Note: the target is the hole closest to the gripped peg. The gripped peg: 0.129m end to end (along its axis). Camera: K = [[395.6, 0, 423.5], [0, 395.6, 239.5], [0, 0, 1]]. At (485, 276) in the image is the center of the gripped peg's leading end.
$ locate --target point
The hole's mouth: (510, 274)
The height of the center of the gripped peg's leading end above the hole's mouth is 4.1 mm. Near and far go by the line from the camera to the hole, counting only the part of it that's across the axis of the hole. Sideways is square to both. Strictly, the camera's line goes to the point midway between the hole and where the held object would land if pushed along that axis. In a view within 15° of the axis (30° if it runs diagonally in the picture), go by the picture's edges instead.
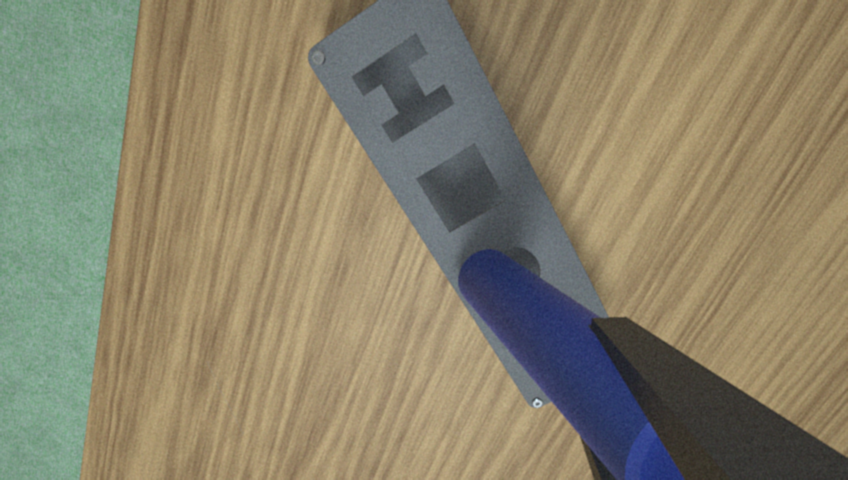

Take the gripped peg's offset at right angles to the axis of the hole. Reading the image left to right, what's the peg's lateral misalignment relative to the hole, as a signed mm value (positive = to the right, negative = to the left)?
-13.1 mm

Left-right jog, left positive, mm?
-13.1 mm

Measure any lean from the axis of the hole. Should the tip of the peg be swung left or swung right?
It should be swung right.

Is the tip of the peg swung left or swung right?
It's swung left.

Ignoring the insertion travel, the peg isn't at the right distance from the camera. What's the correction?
Move it farther from the camera.

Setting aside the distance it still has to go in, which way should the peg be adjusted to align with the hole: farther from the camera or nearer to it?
Farther
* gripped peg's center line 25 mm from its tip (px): (504, 293)
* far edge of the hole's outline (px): (521, 298)
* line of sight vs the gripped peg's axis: 29°
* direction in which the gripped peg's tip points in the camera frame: [-0.22, -0.24, 0.95]
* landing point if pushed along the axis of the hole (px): (483, 273)
